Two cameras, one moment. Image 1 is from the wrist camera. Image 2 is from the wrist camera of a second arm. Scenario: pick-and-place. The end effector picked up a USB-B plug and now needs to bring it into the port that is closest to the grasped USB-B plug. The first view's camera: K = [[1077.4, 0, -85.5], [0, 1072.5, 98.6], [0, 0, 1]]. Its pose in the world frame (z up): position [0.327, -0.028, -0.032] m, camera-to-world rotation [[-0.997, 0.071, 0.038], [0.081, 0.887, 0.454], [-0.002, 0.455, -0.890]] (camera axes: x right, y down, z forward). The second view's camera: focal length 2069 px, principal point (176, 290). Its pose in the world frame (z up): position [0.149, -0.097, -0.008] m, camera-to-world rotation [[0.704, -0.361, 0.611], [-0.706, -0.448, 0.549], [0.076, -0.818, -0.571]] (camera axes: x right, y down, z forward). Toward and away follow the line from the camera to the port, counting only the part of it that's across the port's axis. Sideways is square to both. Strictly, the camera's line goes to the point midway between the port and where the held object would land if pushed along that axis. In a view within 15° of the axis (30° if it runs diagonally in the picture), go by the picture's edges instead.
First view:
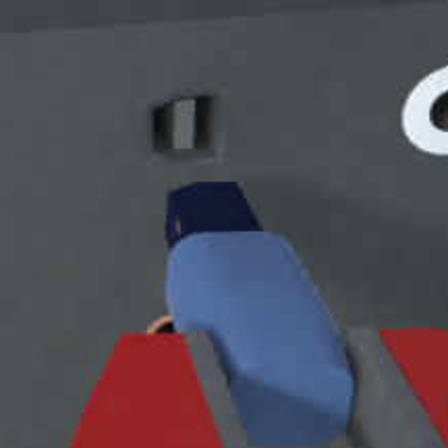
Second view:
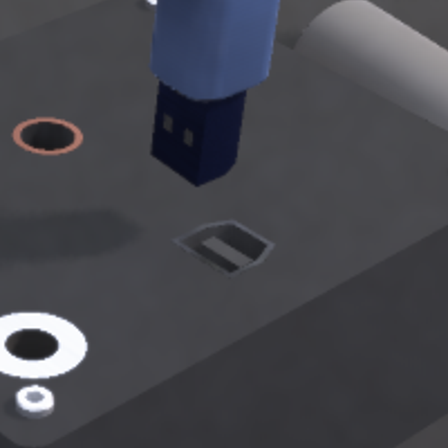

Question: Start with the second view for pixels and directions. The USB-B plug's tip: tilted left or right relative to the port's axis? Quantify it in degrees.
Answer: left, 2°

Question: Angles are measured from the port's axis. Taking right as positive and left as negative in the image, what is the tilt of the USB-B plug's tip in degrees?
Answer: -2°

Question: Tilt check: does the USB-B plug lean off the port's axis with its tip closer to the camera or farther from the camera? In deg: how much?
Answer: farther, 2°

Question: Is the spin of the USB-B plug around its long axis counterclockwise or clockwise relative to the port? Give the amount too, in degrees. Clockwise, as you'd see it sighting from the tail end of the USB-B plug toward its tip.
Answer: clockwise, 3°

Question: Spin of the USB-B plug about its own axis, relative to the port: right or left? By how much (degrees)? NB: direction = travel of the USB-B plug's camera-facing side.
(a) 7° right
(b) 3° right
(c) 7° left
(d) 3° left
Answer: d

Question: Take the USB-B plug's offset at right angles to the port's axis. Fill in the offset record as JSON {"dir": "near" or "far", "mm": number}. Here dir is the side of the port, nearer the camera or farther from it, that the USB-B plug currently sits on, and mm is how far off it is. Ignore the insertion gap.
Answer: {"dir": "far", "mm": 4.2}

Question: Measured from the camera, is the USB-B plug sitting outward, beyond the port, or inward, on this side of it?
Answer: Outward

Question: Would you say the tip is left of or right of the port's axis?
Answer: left
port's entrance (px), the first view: (185, 128)
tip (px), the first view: (198, 212)
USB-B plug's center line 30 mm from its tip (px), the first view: (281, 392)
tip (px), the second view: (196, 162)
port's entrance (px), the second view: (227, 245)
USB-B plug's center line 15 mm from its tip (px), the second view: (211, 50)
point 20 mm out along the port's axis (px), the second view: (243, 95)
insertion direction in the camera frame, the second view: [-0.08, 0.82, 0.57]
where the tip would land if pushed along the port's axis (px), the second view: (190, 222)
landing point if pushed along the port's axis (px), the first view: (182, 174)
